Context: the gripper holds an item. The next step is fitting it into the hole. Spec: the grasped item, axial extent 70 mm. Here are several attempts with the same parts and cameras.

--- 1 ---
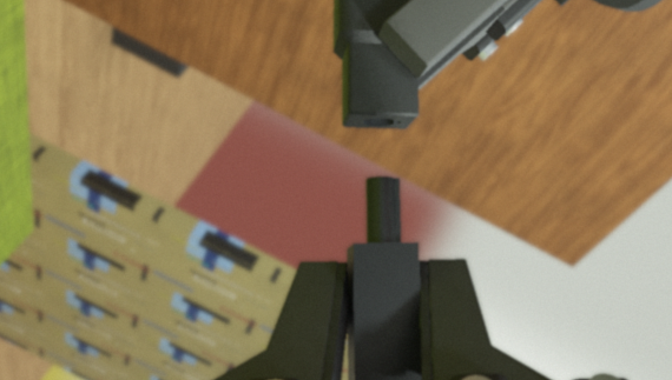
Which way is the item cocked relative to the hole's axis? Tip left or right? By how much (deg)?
left, 1°
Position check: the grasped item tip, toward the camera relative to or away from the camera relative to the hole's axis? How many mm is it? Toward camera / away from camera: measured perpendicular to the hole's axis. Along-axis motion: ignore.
away, 2.1 mm
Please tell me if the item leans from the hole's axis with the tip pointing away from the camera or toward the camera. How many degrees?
away, 1°
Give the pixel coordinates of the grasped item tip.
x=380, y=178
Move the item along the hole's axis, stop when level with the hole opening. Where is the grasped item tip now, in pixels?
x=379, y=125
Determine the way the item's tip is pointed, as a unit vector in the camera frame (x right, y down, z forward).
[-0.03, -0.96, 0.27]

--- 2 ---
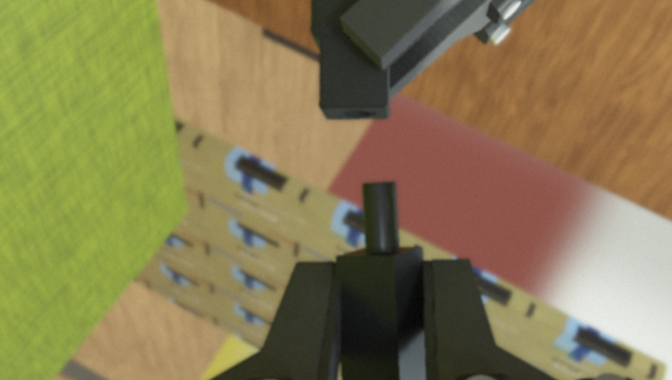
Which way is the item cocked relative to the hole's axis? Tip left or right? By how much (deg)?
left, 3°
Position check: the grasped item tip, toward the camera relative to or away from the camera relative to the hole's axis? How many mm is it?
toward, 5.2 mm
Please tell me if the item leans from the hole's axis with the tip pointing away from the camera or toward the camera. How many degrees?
toward, 9°
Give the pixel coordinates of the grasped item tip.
x=376, y=182
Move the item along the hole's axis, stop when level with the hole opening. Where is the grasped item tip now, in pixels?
x=376, y=106
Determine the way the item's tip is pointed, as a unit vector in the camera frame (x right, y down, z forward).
[-0.06, -1.00, 0.08]

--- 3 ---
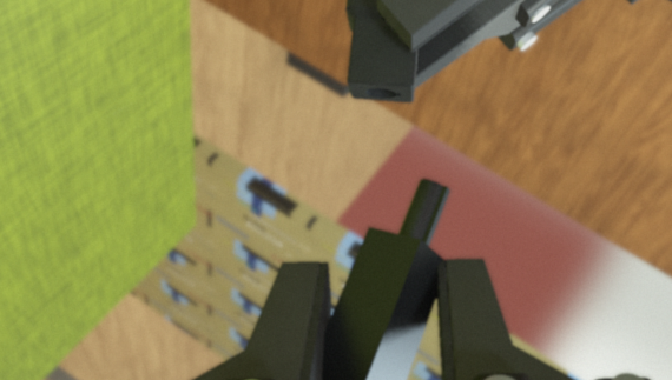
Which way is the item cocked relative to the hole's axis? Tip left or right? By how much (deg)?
right, 17°
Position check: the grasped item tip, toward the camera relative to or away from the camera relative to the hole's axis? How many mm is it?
toward, 1.4 mm
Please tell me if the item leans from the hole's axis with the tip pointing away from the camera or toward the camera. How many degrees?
away, 6°
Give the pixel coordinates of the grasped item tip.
x=433, y=184
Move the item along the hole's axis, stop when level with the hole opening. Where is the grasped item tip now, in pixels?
x=439, y=95
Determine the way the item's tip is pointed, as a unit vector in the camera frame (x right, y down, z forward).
[0.36, -0.85, 0.37]

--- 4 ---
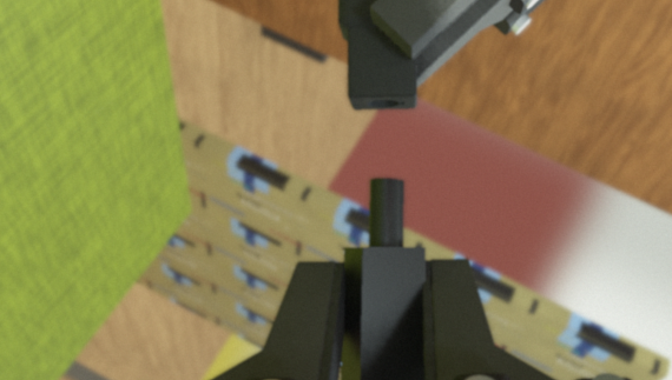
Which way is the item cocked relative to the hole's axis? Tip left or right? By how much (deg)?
right, 2°
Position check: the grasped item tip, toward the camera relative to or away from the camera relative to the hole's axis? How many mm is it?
toward, 2.5 mm
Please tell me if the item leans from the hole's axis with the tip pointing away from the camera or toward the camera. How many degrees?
toward, 1°
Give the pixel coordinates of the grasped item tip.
x=384, y=179
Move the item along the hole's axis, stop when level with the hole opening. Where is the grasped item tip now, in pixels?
x=383, y=100
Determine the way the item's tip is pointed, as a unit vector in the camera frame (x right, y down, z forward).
[0.00, -0.98, 0.20]

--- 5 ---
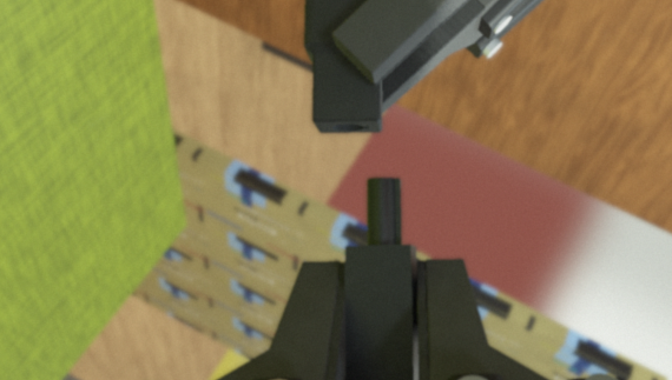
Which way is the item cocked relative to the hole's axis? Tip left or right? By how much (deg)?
0°
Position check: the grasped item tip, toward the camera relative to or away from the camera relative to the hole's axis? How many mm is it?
toward, 4.8 mm
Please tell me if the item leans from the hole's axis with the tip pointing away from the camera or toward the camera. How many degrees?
toward, 1°
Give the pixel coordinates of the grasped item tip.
x=381, y=178
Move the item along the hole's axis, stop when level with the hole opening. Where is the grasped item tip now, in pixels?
x=380, y=121
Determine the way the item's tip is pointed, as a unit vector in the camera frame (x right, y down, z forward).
[-0.03, -0.97, 0.23]

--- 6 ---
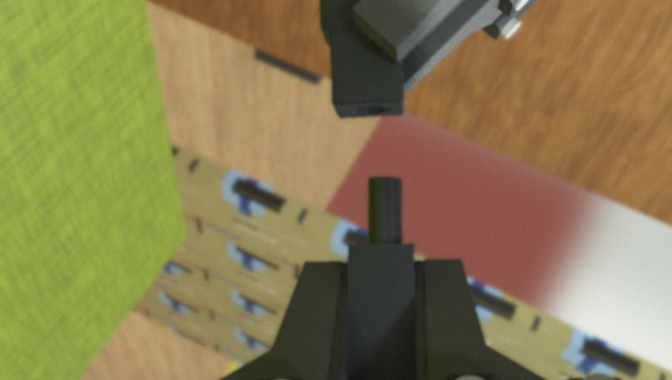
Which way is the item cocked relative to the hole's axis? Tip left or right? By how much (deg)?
right, 2°
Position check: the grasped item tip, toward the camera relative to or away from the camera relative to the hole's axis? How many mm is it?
away, 2.6 mm
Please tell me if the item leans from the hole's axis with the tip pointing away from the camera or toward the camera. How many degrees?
0°
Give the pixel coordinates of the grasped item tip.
x=382, y=178
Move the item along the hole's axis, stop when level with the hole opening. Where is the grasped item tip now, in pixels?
x=379, y=114
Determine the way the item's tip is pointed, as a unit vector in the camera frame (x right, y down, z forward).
[-0.02, -0.97, 0.25]

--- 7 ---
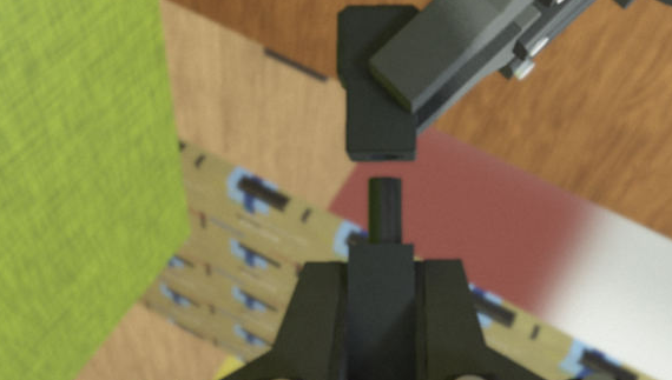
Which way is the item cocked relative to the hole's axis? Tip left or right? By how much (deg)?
0°
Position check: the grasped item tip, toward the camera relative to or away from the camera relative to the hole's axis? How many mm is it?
0.0 mm
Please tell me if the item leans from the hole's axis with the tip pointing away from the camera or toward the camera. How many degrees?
0°
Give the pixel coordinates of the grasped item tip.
x=382, y=178
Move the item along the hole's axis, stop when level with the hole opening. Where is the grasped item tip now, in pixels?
x=382, y=157
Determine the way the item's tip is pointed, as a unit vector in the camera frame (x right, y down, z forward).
[-0.02, -0.97, 0.25]
